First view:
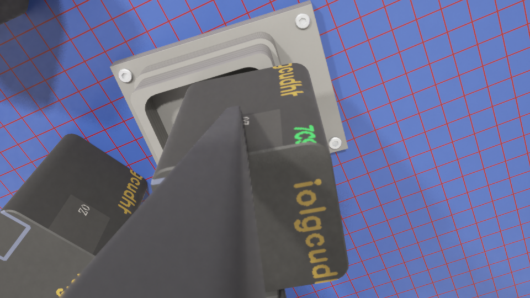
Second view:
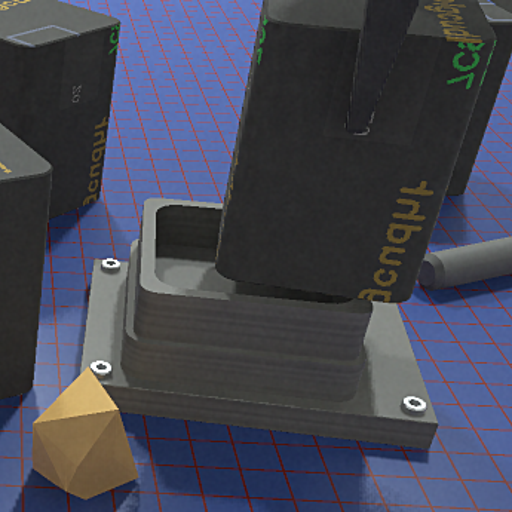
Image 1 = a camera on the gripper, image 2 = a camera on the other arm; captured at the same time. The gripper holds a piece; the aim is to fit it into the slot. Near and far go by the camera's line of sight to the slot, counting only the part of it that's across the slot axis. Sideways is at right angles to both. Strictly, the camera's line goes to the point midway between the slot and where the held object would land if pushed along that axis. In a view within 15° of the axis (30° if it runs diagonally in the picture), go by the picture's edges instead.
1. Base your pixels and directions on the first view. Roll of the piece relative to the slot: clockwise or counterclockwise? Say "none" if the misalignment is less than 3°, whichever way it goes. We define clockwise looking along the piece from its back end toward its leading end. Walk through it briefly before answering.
Across its leading end, its midline runs from (200, 139) to (315, 117)
Matched to the slot, that would run from (202, 144) to (314, 112)
So it's rolled about 5° clockwise
Answer: clockwise
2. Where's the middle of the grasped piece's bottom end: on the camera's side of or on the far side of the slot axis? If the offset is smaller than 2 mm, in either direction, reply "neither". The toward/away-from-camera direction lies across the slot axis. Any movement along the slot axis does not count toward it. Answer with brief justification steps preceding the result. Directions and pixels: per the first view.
The first view: leading end at (257, 128), slot at (221, 137)
The second view: leading end at (310, 249), slot at (249, 250)
Let g be the gap along the axis, d the offset away from the first view's camera, and s the offset to the right in the first view
s ≈ 14.5 mm
In the first view it looks -6.0 mm out along the axis: 0.45 g + 0.89 d - 0.07 s = -6.0
In the second view it looks 2.9 mm out along the axis: 0.9 g - 0.42 d - 0.12 s = 2.9
Solving: g = 2.1 mm, d = -6.6 mm
Answer: camera's side
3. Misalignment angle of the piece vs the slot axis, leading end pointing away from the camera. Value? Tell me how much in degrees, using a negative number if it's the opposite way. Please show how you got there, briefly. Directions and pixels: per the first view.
If it were straight, the piece would be seen about 26° from end-on
It's seen about 26° from end-on
Its back end leans 26 - 26 = 0°
Answer: 0
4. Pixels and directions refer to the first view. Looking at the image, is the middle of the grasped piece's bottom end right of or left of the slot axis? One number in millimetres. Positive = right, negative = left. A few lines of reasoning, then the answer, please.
Leading end at (257, 128), slot at (221, 137)
Gap along the axis ≈ 2.0 mm
Pushed straight in, it lands at (257, 126)
Its miss has a component of 35.1 px right
Scale that way ≈ 2.42 px/mm
Offset = 35.1 / 2.42 = 14.5 mm
Answer: 14.5
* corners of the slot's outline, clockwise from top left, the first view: (139, 99), (261, 62), (296, 171), (186, 200)
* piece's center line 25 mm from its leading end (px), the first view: (256, 159)
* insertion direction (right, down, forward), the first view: [0.00, -0.47, 0.88]
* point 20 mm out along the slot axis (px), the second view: (263, 183)
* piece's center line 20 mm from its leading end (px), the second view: (327, 181)
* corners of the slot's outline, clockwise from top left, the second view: (156, 202), (333, 219), (358, 306), (154, 285)
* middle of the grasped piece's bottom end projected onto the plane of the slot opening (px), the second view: (308, 256)
